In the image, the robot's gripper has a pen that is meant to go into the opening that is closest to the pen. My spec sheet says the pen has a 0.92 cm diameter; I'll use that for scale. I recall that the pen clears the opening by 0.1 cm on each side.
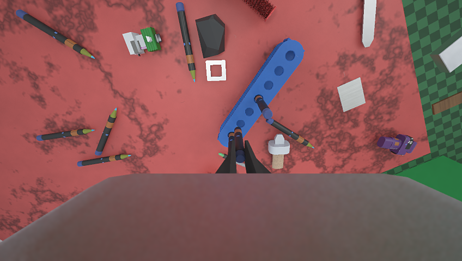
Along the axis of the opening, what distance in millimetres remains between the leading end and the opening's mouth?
Can't tell exactly at this size: probably 0 to 12 mm. A closer look would settle it.
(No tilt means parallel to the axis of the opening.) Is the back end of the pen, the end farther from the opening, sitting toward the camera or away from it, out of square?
Toward the camera
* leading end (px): x=237, y=126
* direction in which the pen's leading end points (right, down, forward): [0.00, -0.31, 0.95]
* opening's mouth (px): x=240, y=124
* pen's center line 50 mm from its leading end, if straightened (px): x=238, y=143
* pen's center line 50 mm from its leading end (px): x=238, y=140
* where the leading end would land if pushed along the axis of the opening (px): x=237, y=124
